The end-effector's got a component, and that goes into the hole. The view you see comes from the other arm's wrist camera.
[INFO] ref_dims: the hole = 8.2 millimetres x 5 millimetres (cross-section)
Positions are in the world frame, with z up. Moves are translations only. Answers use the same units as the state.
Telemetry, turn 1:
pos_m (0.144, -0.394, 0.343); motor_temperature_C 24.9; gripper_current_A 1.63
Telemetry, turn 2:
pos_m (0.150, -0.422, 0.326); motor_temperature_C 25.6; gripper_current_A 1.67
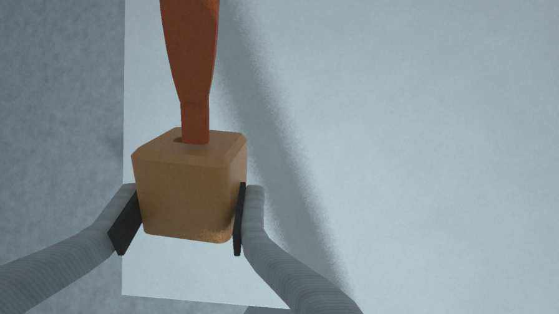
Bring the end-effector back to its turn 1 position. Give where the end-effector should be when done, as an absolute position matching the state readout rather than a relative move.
(0.144, -0.394, 0.343)
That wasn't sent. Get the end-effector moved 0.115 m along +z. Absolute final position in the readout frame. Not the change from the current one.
(0.150, -0.422, 0.441)
